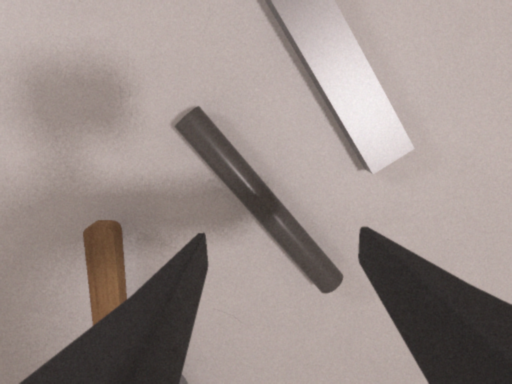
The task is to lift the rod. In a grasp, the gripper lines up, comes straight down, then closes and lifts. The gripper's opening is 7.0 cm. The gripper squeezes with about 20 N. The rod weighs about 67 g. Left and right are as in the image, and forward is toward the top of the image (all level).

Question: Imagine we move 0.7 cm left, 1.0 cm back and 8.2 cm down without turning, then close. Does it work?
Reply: No

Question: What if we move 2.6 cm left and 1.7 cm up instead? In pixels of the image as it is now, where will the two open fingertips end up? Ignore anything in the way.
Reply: (137, 267) and (307, 261)

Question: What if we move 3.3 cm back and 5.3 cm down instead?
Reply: (221, 260) and (328, 256)

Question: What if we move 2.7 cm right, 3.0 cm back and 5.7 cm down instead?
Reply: (263, 253) and (368, 250)

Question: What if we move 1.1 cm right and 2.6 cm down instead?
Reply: (233, 228) and (363, 223)
